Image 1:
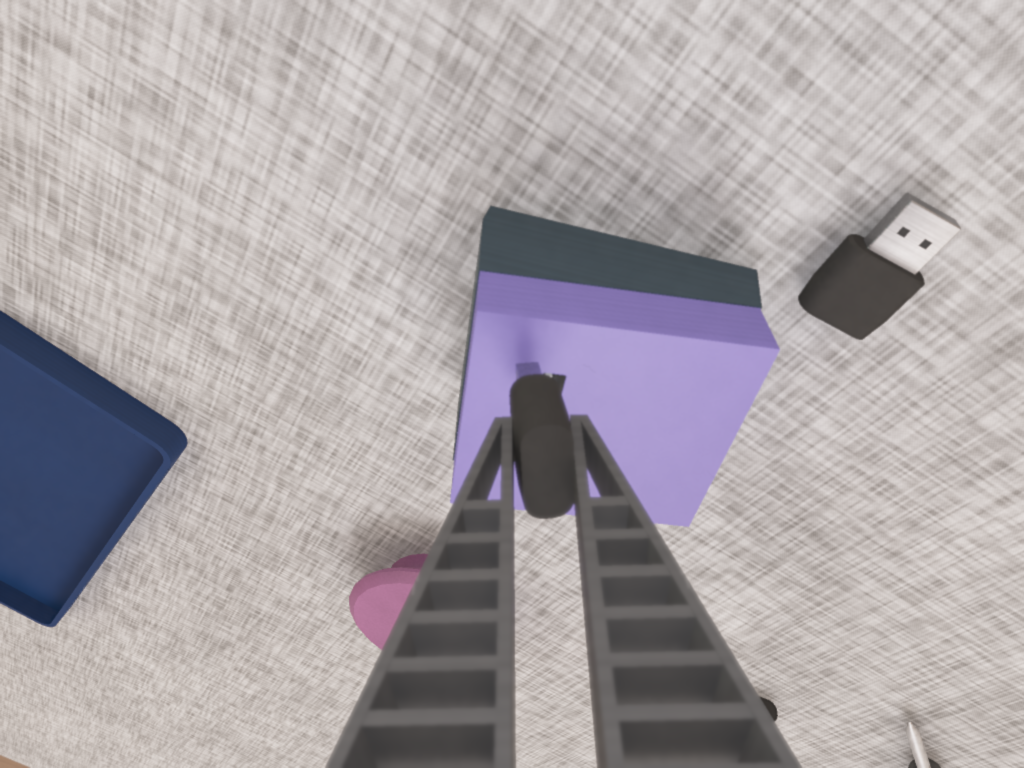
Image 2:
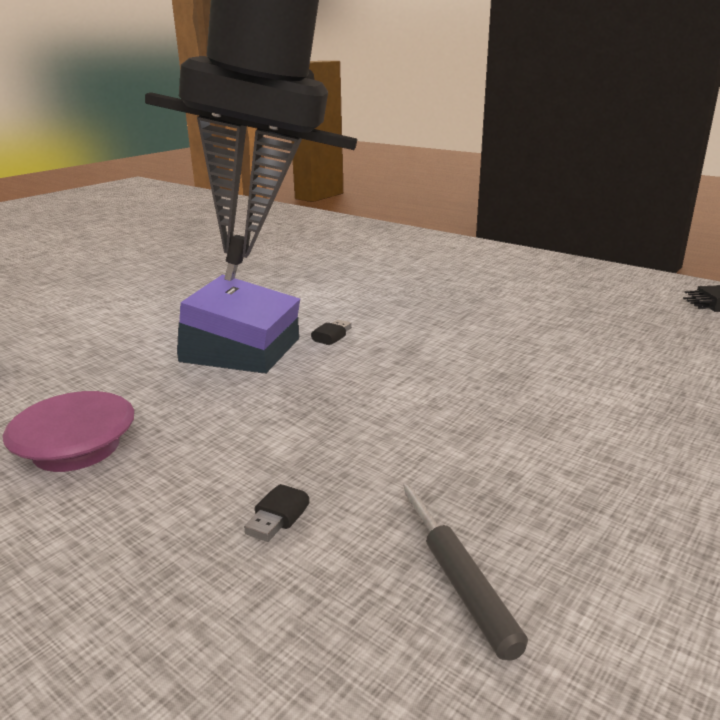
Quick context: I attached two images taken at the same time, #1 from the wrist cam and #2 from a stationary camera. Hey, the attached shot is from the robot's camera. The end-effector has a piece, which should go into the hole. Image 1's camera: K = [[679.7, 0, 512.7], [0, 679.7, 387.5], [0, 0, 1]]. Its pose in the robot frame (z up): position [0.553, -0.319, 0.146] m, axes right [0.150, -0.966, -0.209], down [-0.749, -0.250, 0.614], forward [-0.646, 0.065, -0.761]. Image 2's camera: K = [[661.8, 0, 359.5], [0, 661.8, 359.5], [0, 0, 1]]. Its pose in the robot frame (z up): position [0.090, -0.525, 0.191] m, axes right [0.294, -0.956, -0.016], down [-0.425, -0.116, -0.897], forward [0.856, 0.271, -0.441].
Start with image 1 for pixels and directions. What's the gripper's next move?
Swing the piece's back end 6° left and 14° away from the camera, pivoting on its tip. Twist it 11° clockwise, as seen from its back end. Shift the piece 4 mm right and 6 mm away from the camera. Then push it straight in.

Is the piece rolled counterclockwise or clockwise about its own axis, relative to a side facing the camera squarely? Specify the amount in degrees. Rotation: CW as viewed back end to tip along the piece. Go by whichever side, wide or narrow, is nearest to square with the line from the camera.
clockwise, 10°

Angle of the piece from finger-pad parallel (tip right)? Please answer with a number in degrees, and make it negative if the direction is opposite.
-5

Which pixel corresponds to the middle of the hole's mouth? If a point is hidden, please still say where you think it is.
[549, 396]

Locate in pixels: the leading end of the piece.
[528, 390]

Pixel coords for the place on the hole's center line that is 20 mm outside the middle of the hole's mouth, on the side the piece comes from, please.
[553, 469]

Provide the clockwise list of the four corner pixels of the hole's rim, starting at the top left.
[542, 372], [566, 375], [555, 419], [532, 417]

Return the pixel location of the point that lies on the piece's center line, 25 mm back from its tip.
[544, 459]

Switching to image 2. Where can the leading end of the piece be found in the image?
[229, 279]

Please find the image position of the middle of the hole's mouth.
[232, 290]

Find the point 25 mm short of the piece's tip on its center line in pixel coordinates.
[238, 243]

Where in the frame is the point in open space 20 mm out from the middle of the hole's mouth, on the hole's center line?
[235, 262]

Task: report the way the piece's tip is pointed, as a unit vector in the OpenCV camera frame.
[-0.30, 0.92, 0.26]

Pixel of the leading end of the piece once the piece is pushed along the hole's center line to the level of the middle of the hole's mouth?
[228, 285]

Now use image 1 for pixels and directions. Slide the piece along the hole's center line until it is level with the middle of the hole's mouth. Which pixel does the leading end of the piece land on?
[527, 374]

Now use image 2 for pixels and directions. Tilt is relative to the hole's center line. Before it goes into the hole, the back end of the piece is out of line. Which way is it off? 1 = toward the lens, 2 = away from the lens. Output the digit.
2

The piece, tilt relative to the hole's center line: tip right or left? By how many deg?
left, 9°
